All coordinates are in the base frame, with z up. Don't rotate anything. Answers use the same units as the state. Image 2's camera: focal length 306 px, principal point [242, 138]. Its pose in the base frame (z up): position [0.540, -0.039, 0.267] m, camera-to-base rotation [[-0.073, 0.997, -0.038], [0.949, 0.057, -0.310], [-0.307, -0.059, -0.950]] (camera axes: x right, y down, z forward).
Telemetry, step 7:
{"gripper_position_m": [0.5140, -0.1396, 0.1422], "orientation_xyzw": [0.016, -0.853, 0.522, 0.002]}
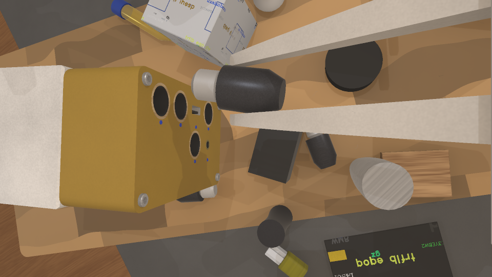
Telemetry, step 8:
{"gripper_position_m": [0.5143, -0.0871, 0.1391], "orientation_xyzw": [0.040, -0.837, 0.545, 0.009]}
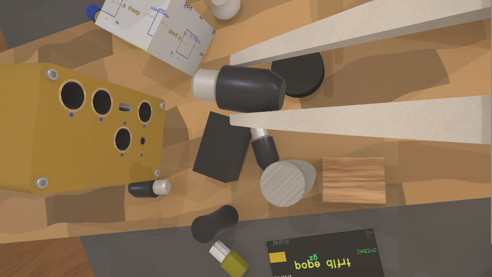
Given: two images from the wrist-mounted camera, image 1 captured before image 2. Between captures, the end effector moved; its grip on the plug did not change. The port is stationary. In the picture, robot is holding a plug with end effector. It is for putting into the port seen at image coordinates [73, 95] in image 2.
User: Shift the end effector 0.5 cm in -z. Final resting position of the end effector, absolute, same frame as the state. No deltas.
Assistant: [0.5143, -0.0871, 0.1341]
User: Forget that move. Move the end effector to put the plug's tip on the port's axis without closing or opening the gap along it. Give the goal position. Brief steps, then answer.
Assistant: Now at [0.5143, -0.0871, 0.1391]
Move by [0.0067, 0.0000, 0.0015]
x: 0.5143 + 0.0067 = 0.5210
y: -0.0871 + 0.0000 = -0.0871
z: 0.1391 + 0.0015 = 0.1406
So: [0.5210, -0.0871, 0.1406]
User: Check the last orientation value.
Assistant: [0.040, -0.837, 0.545, 0.009]
